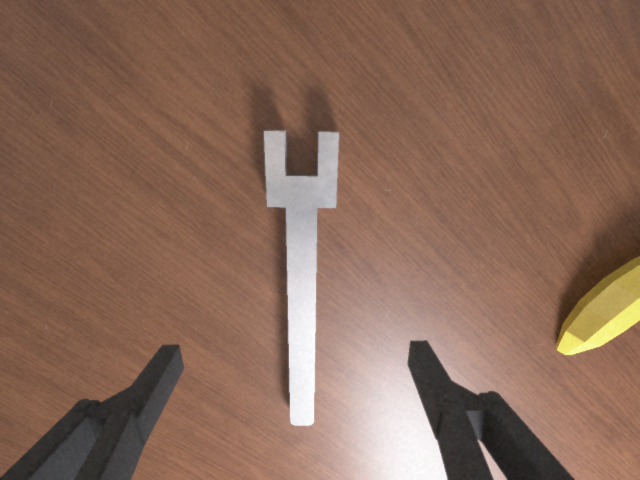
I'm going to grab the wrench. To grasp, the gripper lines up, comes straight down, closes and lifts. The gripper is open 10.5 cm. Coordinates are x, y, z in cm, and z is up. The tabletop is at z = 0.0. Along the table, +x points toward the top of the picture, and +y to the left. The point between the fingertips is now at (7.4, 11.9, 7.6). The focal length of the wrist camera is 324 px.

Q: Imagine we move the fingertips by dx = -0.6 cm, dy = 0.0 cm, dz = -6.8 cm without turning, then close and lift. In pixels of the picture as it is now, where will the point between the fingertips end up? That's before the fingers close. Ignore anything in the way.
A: (301, 290)

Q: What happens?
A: It slips out of the fingers as they lift.

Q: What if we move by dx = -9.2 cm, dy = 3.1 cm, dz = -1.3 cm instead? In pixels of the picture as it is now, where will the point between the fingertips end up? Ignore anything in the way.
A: (250, 461)

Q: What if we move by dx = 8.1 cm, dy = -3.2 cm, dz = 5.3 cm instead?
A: (416, 229)

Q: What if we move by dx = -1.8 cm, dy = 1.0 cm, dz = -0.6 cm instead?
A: (276, 375)

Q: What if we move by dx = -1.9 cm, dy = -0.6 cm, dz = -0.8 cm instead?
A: (308, 372)

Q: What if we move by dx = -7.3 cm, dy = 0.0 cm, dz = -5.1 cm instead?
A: (302, 386)

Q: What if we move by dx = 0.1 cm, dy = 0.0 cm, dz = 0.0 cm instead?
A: (295, 352)

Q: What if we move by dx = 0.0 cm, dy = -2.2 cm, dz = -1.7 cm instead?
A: (340, 330)

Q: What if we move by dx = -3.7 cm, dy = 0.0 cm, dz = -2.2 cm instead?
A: (299, 379)
